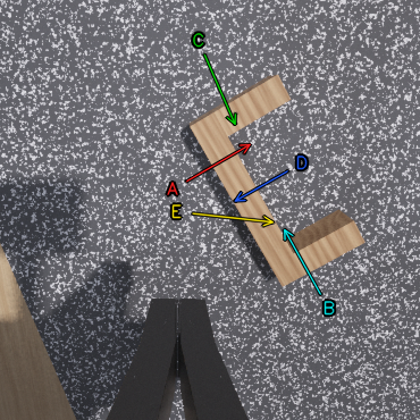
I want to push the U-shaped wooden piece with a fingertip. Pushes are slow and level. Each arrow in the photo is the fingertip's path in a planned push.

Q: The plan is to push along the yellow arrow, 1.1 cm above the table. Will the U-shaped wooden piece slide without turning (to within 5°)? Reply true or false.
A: false

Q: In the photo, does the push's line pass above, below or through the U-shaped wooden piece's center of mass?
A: Below it

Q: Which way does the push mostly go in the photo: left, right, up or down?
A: right

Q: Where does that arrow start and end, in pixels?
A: From (192, 213) to (272, 222)
